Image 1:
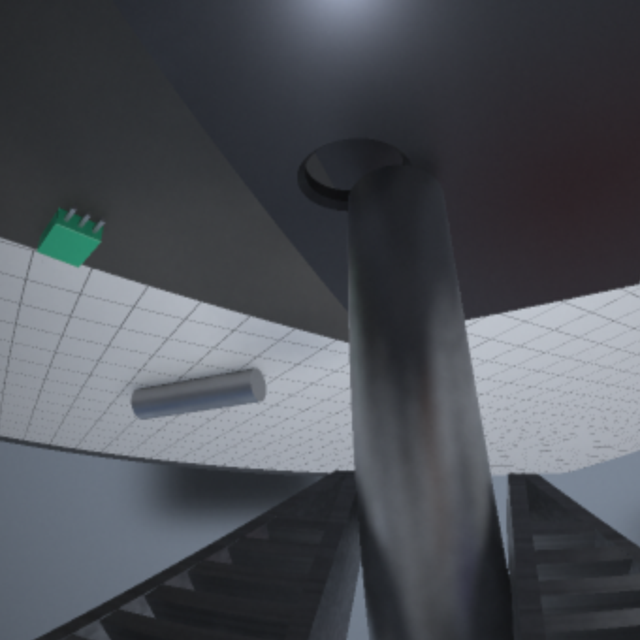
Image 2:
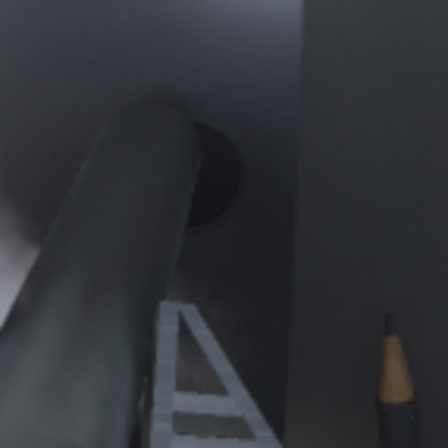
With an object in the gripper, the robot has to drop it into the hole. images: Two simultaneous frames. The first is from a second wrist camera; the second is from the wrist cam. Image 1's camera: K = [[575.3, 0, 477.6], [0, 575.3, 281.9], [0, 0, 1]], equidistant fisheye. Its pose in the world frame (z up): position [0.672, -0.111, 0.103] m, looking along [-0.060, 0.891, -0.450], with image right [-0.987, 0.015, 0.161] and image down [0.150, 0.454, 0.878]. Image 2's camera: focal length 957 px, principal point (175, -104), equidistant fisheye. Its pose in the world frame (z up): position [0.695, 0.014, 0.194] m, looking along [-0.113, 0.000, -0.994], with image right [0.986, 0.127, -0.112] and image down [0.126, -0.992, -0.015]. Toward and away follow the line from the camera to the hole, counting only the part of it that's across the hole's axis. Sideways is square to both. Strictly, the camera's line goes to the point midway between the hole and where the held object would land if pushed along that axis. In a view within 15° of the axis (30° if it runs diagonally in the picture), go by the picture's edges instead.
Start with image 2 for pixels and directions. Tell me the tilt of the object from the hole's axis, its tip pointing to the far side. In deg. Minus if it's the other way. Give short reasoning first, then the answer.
Tip at (149, 149)
50 mm back along its center line: (83, 326)
If it were straight, that would be at (88, 254)
The difference has a component of 70.4 px to the far side
At about 7.61 px/mm, that's 70.4 / 7.61 = 9.3 mm
Its tail end leans asin(9.3 / 50) = 11° that way, so its tip points to the near side
Answer: -11
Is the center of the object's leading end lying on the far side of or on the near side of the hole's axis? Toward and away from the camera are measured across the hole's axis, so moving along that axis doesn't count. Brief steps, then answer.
Image 2: tip at (149, 149), hole at (185, 179)
Image 1: tip at (396, 202), hole at (355, 177)
Let g be the gap along the axis, d the offset away from image 2's camera, and s the offset to the right in image 2
s ≈ -7.5 mm
In image 2 it looks -2.6 mm out along the axis: 0.29 g + 0.95 d + 0.08 s = -2.6
In image 1 it looks 4.8 mm out along the axis: 0.78 g - 0.62 d - 0.08 s = 4.8
Solving: g = 3.0 mm, d = -3.0 mm
Answer: Near side
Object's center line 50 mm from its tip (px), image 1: (422, 474)
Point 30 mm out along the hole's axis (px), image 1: (366, 337)
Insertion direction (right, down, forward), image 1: [-0.16, -0.88, 0.45]
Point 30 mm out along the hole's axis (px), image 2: (163, 238)
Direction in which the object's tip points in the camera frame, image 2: [0.13, -0.18, 0.98]
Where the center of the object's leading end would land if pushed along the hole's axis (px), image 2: (151, 145)
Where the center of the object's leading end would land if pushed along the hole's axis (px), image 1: (394, 189)
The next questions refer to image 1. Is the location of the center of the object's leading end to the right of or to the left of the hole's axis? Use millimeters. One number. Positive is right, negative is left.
6.9
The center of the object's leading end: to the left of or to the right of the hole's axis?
Right
